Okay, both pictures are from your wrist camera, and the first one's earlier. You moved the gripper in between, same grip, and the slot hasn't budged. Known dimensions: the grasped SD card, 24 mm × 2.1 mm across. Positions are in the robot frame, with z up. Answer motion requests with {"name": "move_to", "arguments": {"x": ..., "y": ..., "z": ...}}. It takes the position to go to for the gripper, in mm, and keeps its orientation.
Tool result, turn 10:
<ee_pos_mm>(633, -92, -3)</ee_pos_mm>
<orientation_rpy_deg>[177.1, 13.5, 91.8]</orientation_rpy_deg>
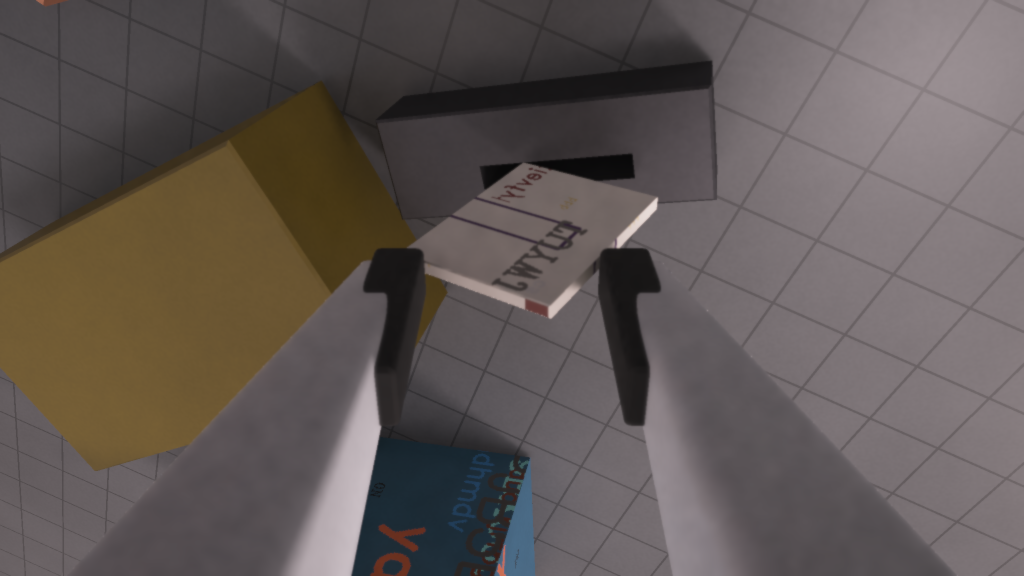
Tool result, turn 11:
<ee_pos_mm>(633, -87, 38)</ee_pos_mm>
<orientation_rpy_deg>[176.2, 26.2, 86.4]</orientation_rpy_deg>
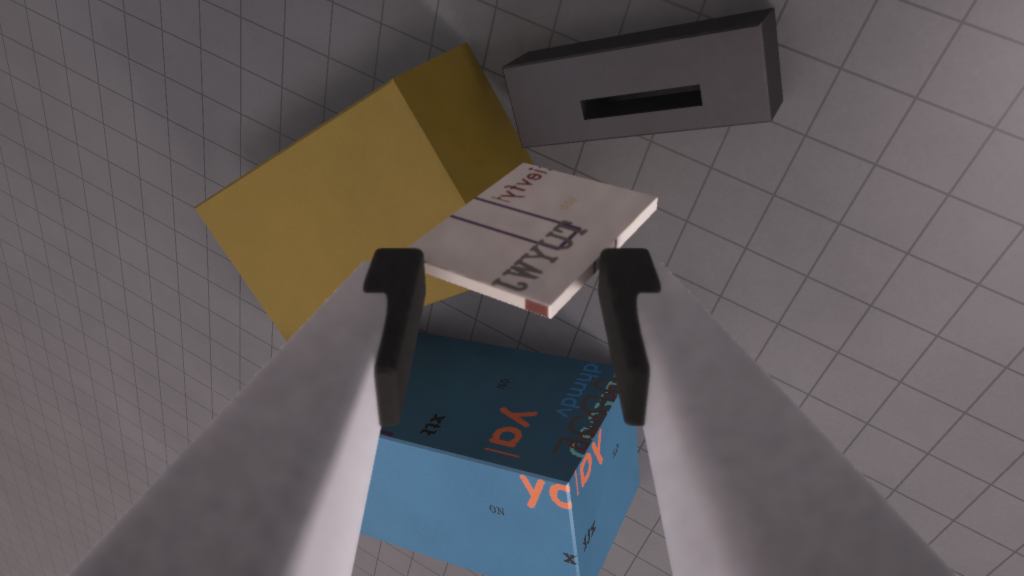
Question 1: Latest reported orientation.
[176.2, 26.2, 86.4]
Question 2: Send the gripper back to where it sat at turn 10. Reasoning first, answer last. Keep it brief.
Now at (633, -87, 38)
Move by (0, -5, -41)
x: 633 + 0 = 633
y: -87 - 5 = -92
z: 38 - 41 = -3
Answer: {"name": "move_to", "arguments": {"x": 633, "y": -92, "z": -3}}
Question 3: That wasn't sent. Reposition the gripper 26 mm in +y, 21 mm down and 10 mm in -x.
{"name": "move_to", "arguments": {"x": 623, "y": -61, "z": 17}}
